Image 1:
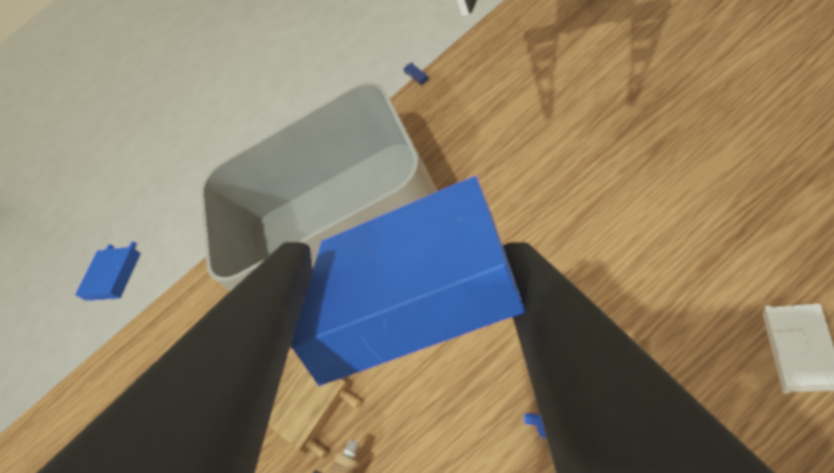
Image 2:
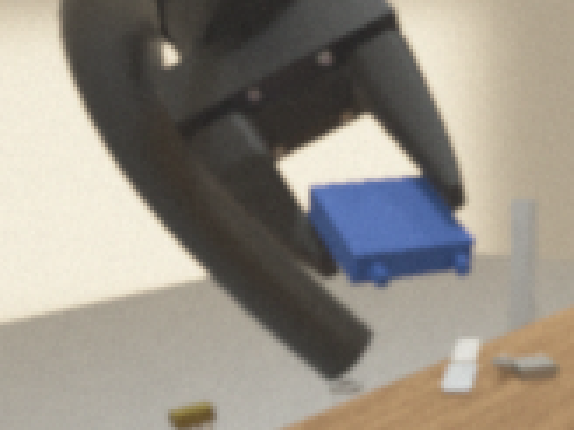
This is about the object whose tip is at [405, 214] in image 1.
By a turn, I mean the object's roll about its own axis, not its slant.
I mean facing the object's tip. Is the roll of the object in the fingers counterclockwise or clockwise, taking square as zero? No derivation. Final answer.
Clockwise
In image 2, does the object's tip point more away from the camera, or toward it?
Toward
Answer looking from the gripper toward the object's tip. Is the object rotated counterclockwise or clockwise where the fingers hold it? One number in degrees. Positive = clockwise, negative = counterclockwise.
-24
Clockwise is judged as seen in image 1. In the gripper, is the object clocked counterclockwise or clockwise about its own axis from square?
Counterclockwise
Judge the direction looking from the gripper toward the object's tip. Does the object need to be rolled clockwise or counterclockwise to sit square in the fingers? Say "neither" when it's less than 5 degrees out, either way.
Clockwise
